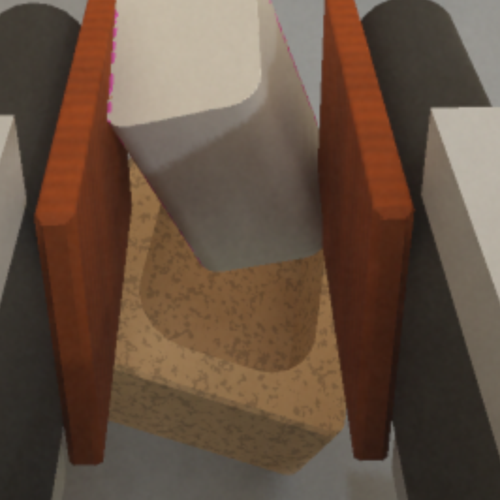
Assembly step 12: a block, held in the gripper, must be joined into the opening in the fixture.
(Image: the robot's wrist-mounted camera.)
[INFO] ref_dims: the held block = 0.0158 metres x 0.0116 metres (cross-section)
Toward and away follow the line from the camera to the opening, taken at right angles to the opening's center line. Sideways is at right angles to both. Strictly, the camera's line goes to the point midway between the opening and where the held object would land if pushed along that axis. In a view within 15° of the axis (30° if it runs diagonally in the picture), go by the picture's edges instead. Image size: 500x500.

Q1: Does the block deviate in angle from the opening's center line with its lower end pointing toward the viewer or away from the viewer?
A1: Away
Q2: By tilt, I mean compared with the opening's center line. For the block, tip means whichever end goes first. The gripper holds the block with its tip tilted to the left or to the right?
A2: The tip is tilted to the right.
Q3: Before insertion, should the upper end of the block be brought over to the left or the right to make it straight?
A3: right
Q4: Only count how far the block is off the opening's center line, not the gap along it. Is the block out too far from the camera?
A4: No
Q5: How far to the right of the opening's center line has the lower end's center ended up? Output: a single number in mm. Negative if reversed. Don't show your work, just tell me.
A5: -2.0
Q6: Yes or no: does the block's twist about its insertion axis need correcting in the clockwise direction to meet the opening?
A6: Yes
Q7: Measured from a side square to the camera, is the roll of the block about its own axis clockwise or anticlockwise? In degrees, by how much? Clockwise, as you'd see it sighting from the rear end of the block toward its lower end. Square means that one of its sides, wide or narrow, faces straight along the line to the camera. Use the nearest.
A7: Clockwise, 20 deg
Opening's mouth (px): [238, 259]
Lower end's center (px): [259, 186]
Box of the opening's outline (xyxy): [141, 161, 326, 372]
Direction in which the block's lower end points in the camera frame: [0.30, 0.61, 0.74]
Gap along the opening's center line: 18.3 mm
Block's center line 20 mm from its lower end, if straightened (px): [348, 39]
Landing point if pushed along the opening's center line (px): [199, 284]
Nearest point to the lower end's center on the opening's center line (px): [301, 162]
